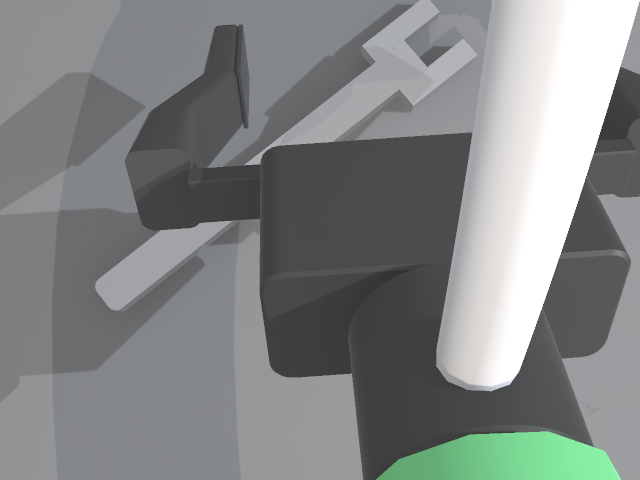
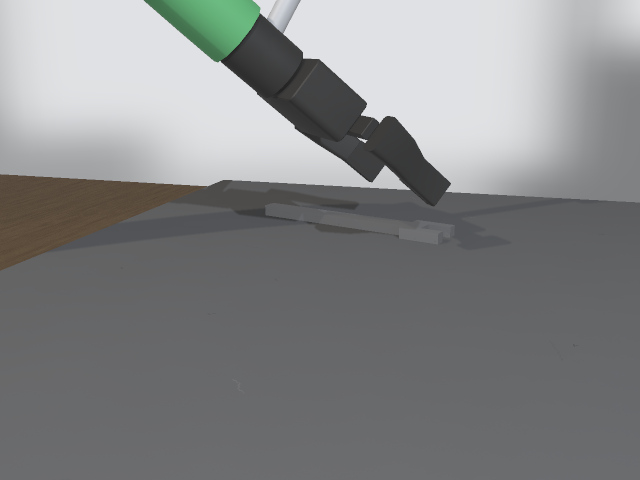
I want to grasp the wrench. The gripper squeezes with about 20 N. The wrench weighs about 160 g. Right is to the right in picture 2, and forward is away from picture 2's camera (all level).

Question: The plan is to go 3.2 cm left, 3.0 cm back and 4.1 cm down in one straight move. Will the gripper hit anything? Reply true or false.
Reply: true
